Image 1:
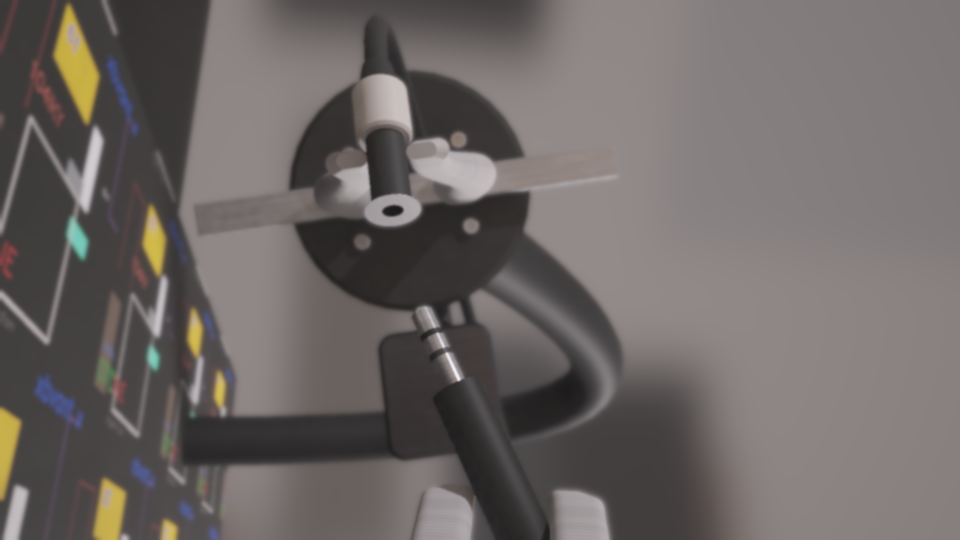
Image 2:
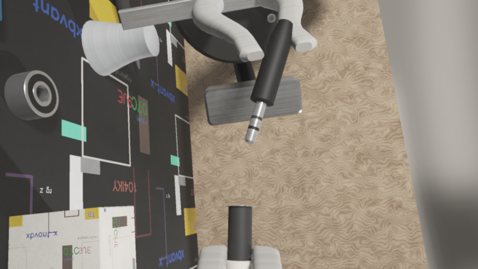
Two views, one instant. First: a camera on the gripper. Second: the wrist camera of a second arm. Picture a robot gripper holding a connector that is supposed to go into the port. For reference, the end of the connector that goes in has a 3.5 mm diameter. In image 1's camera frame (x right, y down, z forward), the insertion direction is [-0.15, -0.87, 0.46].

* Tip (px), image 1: x=420, y=310
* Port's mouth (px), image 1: x=392, y=210
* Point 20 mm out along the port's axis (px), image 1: x=405, y=317
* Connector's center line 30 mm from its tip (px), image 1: x=503, y=490
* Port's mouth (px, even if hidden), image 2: x=240, y=206
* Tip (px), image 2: x=249, y=142
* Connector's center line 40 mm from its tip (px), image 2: x=283, y=29
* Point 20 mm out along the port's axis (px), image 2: x=241, y=140
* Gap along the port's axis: 19.6 mm
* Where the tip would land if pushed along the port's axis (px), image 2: x=248, y=206
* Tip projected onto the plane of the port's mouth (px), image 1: x=406, y=205
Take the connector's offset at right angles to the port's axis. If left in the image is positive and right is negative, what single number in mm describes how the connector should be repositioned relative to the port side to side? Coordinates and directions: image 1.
+2.4 mm
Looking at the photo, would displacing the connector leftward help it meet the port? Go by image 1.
Yes
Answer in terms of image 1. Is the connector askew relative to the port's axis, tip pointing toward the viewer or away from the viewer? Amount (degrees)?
Toward, 1 degree
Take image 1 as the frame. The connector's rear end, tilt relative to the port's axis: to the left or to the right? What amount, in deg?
Right, 16 degrees
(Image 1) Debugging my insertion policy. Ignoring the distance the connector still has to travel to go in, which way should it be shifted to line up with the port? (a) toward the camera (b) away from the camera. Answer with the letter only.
b
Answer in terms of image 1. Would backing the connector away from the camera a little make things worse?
No
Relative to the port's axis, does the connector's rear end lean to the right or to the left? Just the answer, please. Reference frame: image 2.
Right
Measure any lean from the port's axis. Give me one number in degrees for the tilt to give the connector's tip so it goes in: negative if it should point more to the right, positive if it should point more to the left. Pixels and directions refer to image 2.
-16°
